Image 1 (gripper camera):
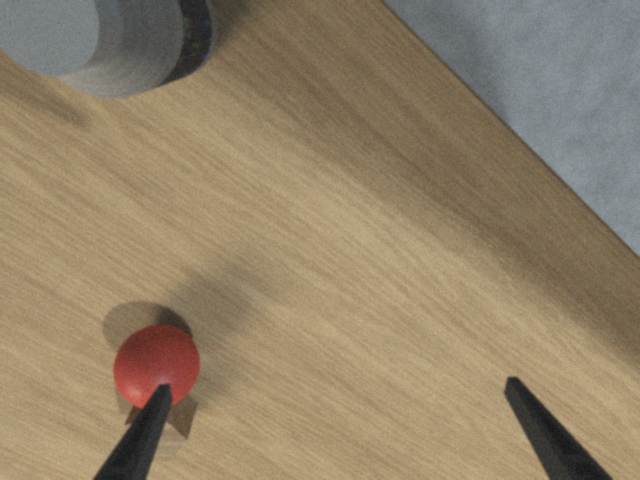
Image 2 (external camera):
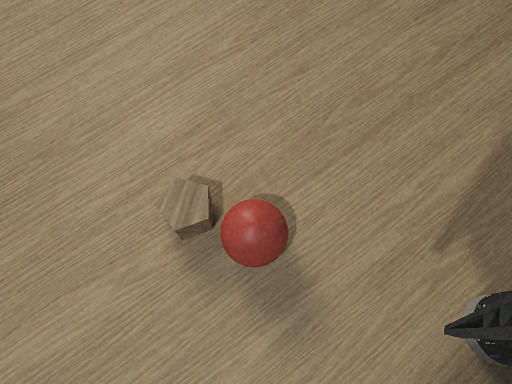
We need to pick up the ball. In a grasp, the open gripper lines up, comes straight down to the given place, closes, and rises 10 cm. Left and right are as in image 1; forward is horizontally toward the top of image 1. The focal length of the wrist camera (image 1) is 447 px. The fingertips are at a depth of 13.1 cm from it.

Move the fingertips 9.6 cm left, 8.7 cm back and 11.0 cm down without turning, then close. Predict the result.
It's held firmly, and lifts cleanly.

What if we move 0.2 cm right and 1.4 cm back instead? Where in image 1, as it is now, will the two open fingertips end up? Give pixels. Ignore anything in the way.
(183, 427) and (502, 419)

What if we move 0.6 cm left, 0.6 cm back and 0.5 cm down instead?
(157, 397) and (476, 391)

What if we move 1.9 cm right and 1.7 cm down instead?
(245, 352) and (541, 347)

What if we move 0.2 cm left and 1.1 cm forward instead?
(157, 362) and (503, 356)
